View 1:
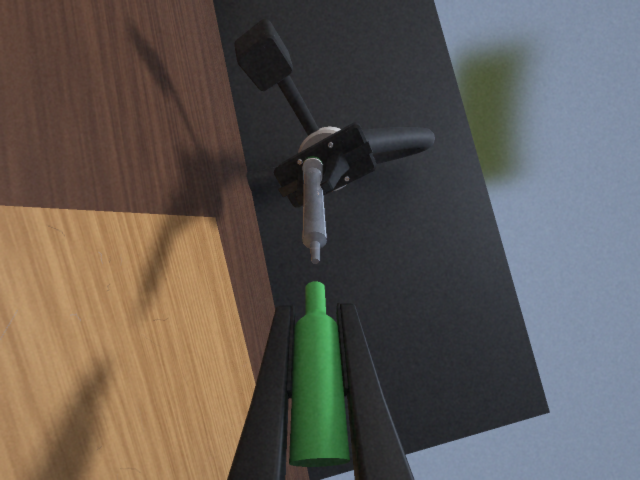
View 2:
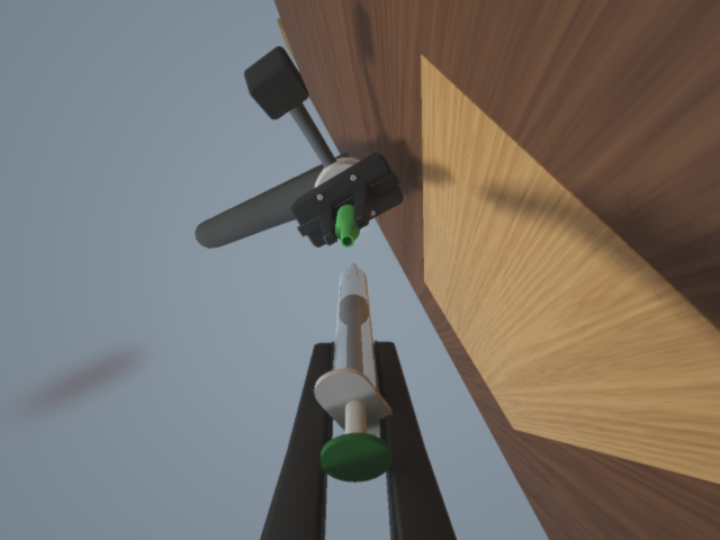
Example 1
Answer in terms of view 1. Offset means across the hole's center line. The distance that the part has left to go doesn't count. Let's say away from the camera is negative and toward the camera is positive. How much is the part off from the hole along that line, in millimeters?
-7.7 mm
